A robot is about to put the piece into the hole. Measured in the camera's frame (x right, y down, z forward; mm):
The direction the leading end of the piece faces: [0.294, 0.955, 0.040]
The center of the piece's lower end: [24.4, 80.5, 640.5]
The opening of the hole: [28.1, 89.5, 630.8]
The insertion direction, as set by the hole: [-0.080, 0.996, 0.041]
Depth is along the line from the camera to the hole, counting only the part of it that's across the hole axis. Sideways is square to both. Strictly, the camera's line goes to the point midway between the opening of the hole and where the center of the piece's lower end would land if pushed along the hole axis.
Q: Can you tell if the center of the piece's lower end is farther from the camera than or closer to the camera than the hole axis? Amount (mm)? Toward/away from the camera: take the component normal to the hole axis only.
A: 10 mm farther
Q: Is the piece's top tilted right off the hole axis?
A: No
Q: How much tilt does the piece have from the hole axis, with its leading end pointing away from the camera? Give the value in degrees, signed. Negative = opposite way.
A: 1.3
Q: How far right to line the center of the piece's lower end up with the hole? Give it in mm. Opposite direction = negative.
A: 5
